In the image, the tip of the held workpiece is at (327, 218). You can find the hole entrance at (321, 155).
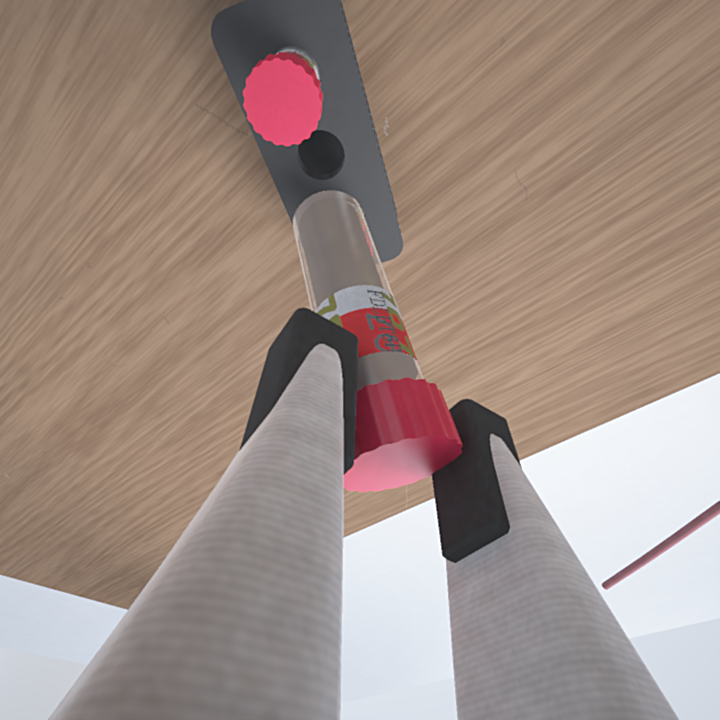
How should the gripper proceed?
Swing the held workpiece's tail end 13° to the left and 11° toward the viewer, pivoting on its tip. Shift the held workpiece 2.8 mm to the left and 6.3 mm away from the viewer. Then slide it straight in.
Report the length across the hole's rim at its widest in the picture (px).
50
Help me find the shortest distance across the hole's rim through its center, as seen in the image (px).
47
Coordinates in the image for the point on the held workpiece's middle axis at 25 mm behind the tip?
(355, 316)
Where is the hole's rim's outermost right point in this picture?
(344, 159)
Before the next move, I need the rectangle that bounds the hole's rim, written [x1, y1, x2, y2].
[297, 130, 344, 179]
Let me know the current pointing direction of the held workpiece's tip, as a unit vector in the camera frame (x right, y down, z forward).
[-0.22, -0.80, 0.55]
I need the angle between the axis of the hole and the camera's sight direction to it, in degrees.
18
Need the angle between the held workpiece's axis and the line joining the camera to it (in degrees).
38
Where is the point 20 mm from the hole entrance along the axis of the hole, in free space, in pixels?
(318, 181)
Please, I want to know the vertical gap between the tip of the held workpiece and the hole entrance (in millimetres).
55.5
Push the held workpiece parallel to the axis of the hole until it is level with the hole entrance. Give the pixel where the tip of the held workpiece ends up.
(332, 134)
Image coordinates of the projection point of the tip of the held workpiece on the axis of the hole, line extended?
(310, 246)
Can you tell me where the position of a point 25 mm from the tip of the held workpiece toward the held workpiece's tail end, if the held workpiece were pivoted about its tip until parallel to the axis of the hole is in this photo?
(322, 291)
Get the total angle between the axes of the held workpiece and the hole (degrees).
17
